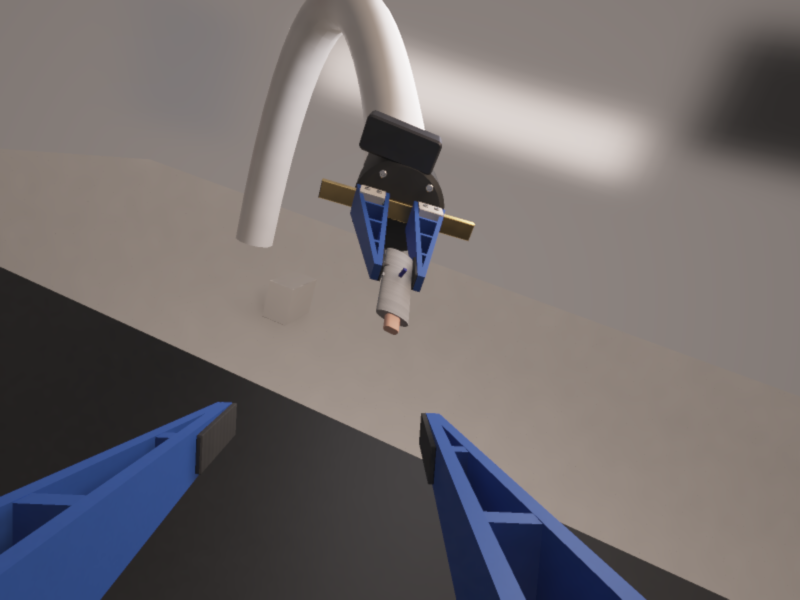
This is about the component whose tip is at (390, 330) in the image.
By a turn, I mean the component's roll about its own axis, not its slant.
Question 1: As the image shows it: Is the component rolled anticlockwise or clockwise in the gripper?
clockwise
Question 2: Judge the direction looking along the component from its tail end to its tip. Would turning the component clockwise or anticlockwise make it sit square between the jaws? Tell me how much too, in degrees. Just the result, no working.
clockwise, 16 deg
